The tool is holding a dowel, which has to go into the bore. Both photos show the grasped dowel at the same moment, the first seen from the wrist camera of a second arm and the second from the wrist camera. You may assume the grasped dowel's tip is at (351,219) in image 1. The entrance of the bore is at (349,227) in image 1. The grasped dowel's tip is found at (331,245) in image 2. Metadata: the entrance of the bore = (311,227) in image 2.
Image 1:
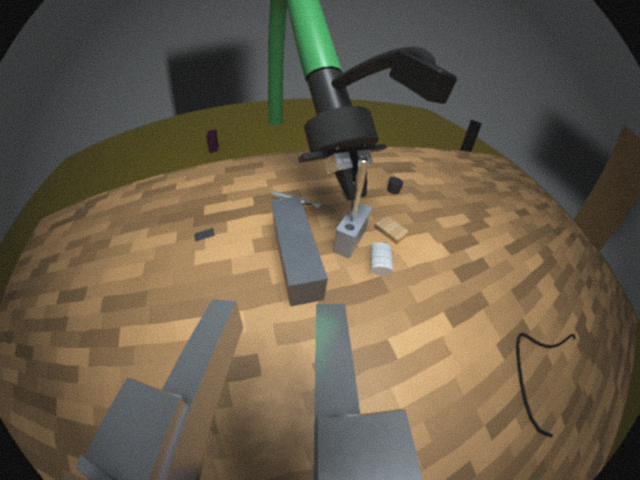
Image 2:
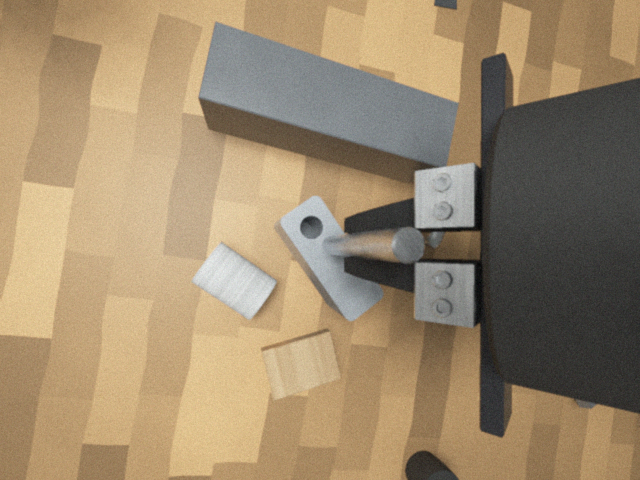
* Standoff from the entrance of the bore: 0.2 mm
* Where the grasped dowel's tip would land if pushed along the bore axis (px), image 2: (330,245)
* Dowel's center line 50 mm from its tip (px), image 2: (368,245)
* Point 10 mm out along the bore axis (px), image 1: (351,220)
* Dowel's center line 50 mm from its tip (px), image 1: (359,183)
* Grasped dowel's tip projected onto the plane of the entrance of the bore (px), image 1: (351,219)

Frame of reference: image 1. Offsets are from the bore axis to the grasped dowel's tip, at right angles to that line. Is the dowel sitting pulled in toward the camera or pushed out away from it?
Pushed out away from the camera, 13.0 mm.

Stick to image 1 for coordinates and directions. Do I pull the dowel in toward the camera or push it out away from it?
Pull it in toward the camera, 13.0 mm.
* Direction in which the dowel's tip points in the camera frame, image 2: [-0.20, 0.00, 0.98]
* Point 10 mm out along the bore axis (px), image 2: (315,226)

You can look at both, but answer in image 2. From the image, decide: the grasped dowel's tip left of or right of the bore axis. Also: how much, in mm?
Right, 9.8 mm

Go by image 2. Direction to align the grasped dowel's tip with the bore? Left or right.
Left

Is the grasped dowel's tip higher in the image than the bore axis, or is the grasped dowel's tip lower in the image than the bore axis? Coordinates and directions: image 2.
Lower

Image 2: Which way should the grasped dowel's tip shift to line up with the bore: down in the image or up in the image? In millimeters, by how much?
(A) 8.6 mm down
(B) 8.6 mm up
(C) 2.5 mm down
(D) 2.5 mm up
B
